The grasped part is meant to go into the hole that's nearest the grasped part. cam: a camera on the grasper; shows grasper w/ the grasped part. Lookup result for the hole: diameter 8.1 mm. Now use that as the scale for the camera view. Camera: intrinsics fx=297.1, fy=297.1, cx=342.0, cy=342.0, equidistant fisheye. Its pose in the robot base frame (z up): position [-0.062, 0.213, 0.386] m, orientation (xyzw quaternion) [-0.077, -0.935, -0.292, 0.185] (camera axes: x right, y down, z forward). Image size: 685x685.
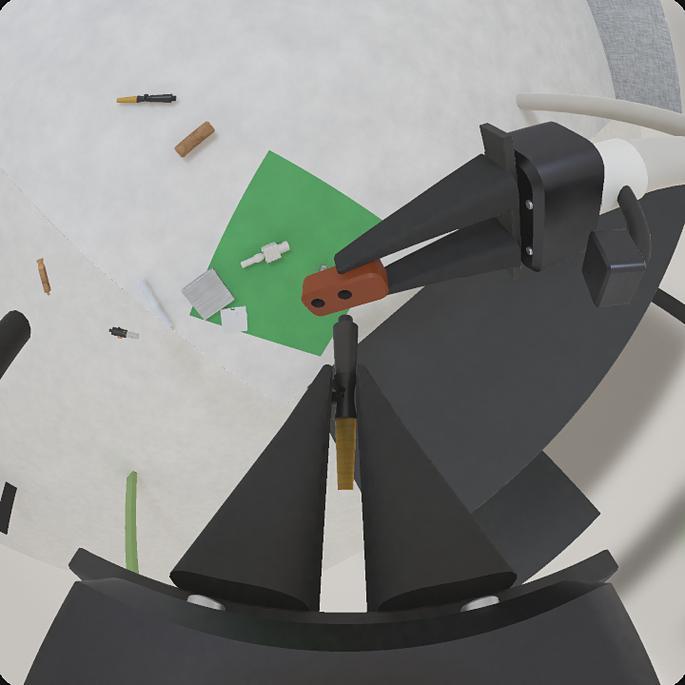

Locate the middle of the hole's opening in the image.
(344, 294)
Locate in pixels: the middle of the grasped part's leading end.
(345, 318)
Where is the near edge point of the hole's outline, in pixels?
(344, 290)
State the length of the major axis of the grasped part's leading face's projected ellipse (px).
15
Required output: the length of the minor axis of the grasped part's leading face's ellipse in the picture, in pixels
9
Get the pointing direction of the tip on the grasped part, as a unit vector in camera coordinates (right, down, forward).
[0.00, -0.85, 0.52]
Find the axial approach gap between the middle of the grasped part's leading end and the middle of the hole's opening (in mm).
20.3
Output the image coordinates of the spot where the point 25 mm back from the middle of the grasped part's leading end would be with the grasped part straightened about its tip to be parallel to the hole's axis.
(345, 363)
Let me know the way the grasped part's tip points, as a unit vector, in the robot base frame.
[-0.38, -0.40, -0.84]
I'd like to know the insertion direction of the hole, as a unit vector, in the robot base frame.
[-0.38, -0.40, -0.84]
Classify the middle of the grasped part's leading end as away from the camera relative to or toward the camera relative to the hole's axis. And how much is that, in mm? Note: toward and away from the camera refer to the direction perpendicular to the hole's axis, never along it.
5.5 mm toward
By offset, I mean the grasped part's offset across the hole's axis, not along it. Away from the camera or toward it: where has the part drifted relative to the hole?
Toward it
